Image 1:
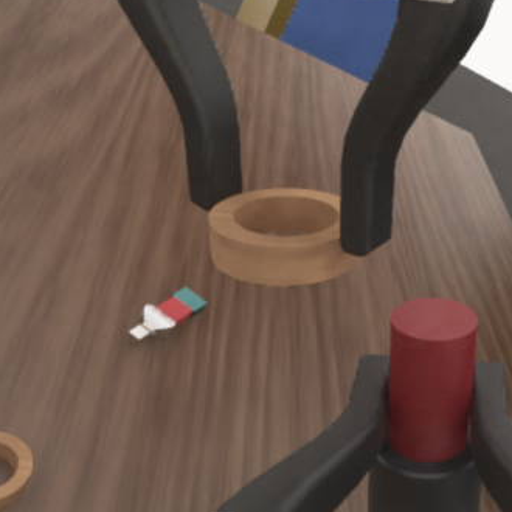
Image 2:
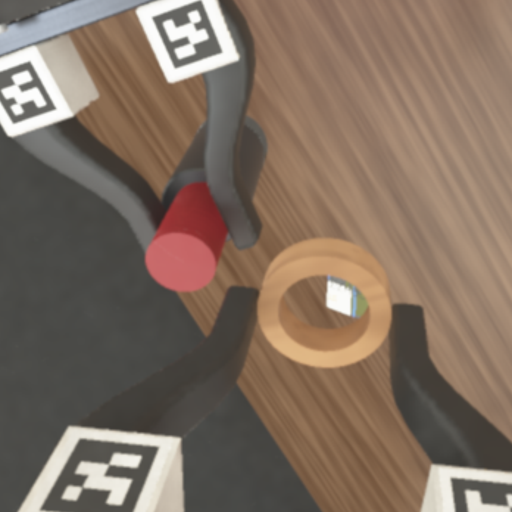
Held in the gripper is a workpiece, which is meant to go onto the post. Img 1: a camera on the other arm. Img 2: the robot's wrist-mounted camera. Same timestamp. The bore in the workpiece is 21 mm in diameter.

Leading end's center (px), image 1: [288, 251]
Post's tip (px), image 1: [434, 317]
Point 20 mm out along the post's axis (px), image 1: [440, 219]
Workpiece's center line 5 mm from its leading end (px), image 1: [287, 230]
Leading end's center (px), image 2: [326, 293]
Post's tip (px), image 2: [180, 263]
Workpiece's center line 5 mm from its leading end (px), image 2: [325, 305]
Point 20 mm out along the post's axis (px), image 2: [158, 315]
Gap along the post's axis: 4.7 mm
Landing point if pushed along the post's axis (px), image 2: [327, 281]
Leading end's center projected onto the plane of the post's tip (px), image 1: [289, 272]
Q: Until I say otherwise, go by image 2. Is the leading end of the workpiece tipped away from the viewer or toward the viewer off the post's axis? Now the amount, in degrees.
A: Away, 1°
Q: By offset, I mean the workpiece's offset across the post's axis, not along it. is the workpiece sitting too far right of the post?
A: yes
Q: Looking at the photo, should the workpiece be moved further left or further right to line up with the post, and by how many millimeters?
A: Further left, 35.5 mm
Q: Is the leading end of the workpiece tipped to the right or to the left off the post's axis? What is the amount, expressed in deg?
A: Right, 3°
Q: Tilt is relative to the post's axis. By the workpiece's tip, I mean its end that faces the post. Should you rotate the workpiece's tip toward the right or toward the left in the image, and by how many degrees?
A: Toward the left, 3°
